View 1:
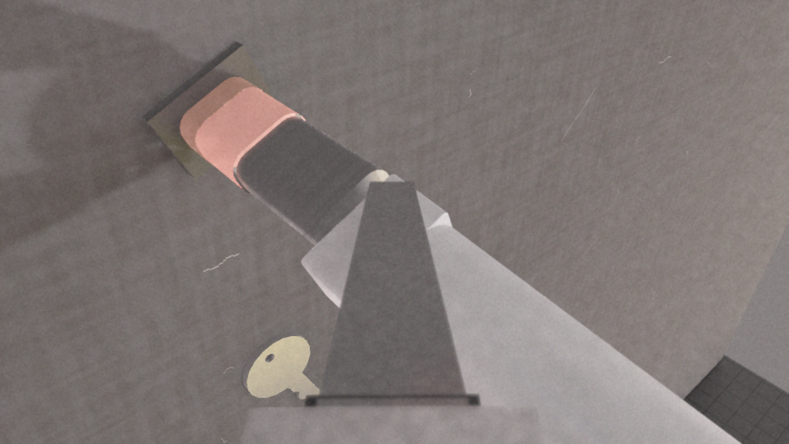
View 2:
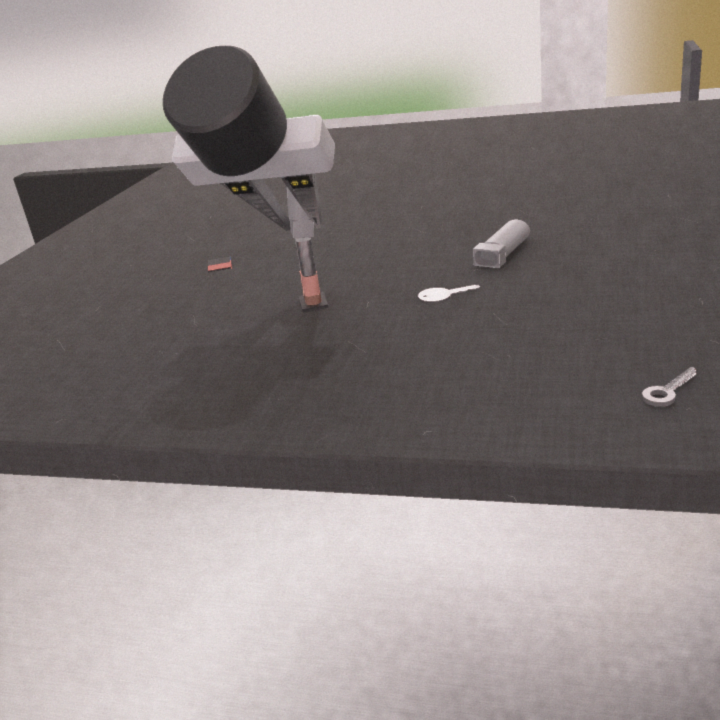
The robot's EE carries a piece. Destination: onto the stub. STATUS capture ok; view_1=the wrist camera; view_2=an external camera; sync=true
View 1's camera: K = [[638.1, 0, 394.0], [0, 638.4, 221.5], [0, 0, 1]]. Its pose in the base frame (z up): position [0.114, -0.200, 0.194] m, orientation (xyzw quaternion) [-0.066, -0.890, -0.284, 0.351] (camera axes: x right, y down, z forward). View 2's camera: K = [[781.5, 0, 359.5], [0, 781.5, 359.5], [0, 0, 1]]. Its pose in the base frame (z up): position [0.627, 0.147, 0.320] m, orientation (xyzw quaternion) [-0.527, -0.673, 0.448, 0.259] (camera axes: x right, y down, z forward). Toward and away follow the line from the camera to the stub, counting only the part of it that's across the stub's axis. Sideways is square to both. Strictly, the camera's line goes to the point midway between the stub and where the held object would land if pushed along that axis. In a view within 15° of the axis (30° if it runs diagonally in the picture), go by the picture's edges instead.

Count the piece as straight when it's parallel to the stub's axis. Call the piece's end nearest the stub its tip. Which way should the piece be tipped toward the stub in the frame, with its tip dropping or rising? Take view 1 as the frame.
dropping

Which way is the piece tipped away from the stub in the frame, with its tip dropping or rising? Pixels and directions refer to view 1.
rising

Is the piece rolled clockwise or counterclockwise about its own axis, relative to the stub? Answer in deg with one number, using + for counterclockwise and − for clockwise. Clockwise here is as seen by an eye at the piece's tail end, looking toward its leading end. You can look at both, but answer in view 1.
2

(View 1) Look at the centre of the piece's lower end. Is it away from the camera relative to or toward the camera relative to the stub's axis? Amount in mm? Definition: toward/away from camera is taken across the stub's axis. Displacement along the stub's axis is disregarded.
toward, 1.3 mm

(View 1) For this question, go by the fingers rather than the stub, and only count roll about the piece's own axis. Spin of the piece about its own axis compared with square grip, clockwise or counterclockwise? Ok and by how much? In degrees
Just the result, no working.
counterclockwise, 26°

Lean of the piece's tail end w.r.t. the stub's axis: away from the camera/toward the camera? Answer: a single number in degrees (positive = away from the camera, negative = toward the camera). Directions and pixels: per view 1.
6

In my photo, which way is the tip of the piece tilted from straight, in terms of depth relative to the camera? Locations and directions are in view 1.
Toward the camera
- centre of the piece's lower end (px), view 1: (359,236)
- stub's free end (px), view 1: (356,213)
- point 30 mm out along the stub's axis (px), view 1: (457,286)
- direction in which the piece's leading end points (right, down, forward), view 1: [-0.67, -0.53, 0.51]
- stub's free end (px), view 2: (302,237)
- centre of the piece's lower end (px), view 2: (301,233)
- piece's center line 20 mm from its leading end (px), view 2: (300,210)
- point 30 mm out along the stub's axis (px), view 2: (296,203)
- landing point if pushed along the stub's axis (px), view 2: (302,238)
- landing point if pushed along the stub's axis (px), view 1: (343,224)
